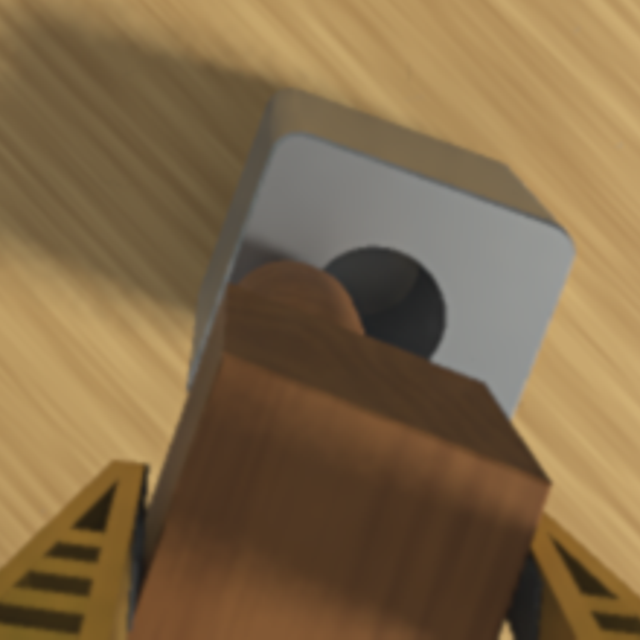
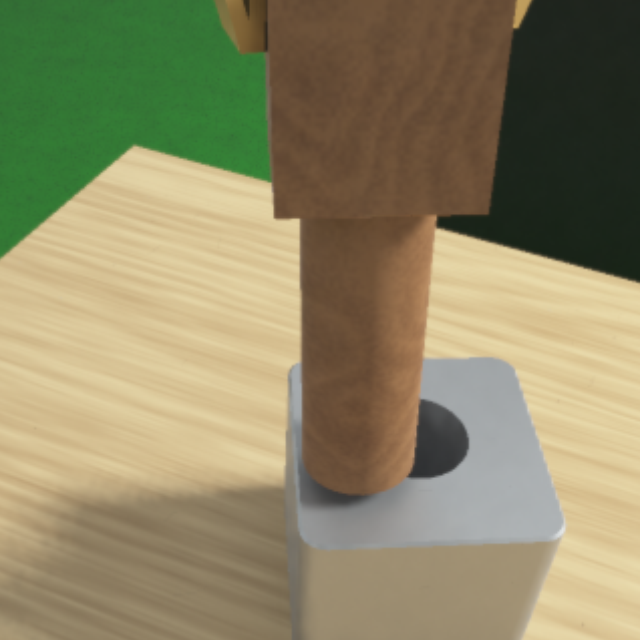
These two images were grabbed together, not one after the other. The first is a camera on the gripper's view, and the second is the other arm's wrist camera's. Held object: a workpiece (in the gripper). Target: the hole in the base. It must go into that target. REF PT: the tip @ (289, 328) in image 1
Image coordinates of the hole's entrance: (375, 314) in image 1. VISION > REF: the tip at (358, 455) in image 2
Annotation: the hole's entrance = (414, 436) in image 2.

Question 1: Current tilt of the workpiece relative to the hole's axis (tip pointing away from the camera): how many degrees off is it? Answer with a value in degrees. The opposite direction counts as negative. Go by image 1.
7
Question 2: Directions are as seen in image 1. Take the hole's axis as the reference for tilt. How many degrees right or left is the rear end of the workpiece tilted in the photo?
2° right.
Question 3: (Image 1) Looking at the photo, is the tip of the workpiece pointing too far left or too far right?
It's pointing too far left.
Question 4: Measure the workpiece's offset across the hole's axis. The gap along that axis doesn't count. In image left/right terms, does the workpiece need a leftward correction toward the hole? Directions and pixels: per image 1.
No
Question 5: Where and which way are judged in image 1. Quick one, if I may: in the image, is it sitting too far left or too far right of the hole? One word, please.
left
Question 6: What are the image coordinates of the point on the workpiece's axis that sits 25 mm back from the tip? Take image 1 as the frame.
(294, 360)
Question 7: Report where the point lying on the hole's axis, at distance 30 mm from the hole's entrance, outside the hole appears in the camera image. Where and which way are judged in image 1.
(391, 369)
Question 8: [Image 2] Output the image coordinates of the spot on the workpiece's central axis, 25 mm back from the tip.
(361, 379)
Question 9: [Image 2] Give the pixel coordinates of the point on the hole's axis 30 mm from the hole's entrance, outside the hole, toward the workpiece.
(428, 354)
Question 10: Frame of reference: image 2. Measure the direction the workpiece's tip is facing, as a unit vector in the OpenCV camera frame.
[-0.03, 0.79, 0.62]
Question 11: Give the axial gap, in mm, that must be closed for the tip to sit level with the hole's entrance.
2.8 mm
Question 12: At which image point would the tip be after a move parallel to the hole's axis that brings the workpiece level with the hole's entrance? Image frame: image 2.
(357, 462)
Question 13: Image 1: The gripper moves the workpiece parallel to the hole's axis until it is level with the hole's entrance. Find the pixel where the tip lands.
(289, 324)
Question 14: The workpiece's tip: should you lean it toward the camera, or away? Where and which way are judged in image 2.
away
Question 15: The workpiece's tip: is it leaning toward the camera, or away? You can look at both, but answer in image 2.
toward
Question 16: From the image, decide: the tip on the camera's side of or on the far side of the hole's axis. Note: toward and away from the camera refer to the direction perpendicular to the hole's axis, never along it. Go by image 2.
Camera's side
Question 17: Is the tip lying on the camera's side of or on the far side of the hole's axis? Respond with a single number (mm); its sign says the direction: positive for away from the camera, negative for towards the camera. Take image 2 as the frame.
-12.4
